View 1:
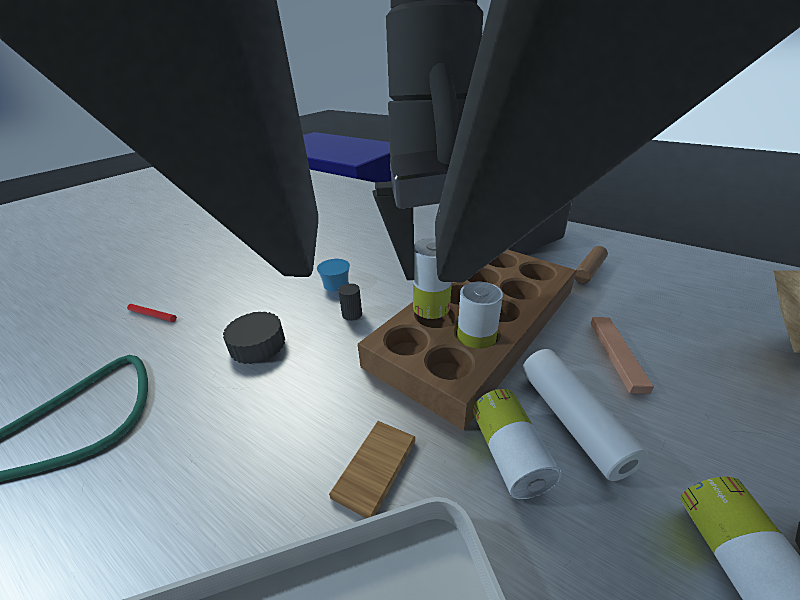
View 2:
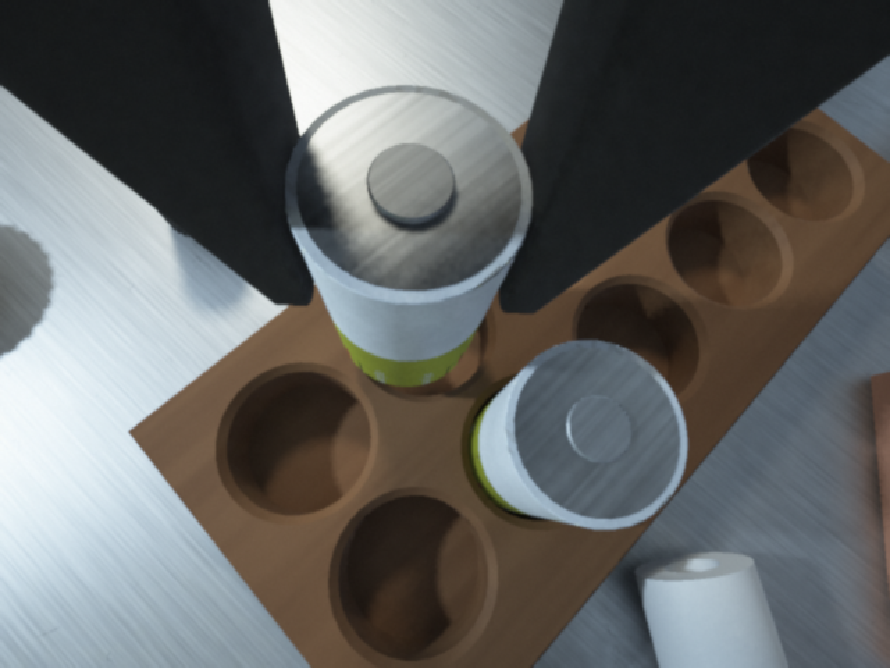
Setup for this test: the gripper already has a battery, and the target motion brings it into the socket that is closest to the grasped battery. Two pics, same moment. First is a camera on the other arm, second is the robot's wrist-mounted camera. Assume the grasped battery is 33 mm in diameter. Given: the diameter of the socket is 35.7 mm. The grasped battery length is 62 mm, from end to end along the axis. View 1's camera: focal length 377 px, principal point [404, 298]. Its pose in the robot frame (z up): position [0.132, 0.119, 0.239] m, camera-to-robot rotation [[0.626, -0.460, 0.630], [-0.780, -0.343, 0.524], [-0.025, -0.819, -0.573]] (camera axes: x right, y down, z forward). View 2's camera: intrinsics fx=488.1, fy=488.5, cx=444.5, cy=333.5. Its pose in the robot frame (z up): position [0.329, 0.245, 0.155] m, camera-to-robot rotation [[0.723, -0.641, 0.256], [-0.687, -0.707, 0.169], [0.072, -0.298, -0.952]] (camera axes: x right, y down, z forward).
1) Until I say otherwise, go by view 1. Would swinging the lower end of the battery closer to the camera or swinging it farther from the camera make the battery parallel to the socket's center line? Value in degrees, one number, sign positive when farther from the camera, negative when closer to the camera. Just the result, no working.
-1.4
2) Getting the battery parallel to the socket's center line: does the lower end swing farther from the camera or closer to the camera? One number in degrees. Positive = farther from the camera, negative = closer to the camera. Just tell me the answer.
-1.4
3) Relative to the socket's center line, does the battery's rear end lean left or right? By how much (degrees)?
right, 1.0°
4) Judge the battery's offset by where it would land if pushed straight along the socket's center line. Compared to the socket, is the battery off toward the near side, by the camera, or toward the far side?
Toward the near side, 2.1 mm.
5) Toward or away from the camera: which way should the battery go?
Away from the camera
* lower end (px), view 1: [431, 307]
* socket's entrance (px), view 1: [435, 314]
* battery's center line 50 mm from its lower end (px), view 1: [433, 259]
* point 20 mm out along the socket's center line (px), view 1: [436, 296]
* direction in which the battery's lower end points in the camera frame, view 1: [0.01, 0.80, 0.59]
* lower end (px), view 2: [407, 322]
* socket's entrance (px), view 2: [424, 329]
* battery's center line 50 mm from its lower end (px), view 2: [409, 225]
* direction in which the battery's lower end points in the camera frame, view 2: [-0.08, 0.27, 0.96]
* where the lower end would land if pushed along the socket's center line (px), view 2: [407, 333]
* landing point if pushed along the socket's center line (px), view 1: [431, 315]
